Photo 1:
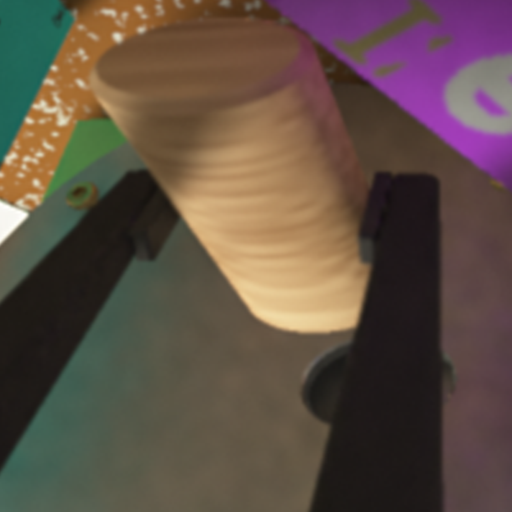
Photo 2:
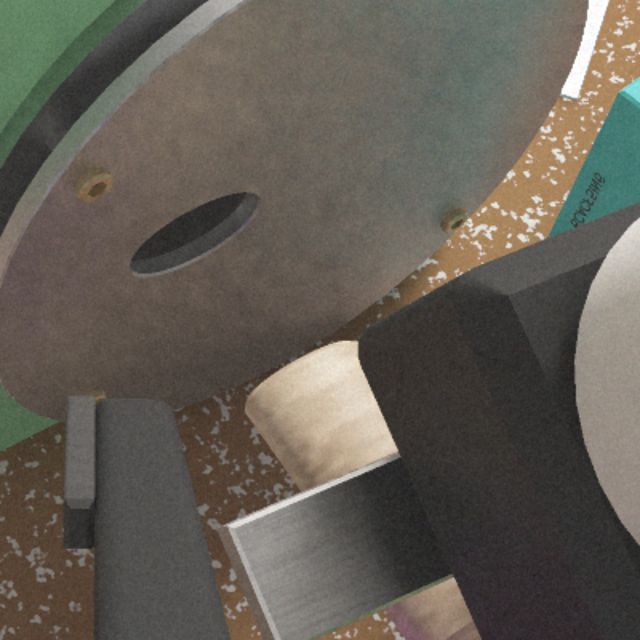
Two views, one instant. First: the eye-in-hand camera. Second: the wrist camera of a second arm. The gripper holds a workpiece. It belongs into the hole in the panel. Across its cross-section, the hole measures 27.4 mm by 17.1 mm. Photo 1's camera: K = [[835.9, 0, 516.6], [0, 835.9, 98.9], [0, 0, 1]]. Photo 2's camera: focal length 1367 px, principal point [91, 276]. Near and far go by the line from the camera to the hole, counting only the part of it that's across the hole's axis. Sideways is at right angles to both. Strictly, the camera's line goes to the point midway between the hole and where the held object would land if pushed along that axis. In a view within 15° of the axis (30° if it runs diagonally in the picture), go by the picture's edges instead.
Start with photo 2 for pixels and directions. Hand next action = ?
It's lined up and straight, so push it straight in.
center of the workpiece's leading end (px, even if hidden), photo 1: [327, 292]
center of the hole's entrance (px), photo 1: [377, 381]
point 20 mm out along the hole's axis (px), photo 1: [350, 333]
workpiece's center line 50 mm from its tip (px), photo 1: [202, 65]
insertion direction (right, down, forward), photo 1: [0.09, 0.64, 0.76]
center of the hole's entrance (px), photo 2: [196, 235]
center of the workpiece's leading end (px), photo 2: [299, 372]
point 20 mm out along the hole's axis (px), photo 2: [256, 316]
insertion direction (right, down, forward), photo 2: [-0.49, -0.73, 0.48]
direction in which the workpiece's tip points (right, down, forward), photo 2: [-0.49, -0.73, 0.47]
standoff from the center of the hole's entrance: 33 mm
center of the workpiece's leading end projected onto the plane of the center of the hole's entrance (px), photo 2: [198, 236]
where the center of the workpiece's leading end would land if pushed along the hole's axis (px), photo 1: [375, 377]
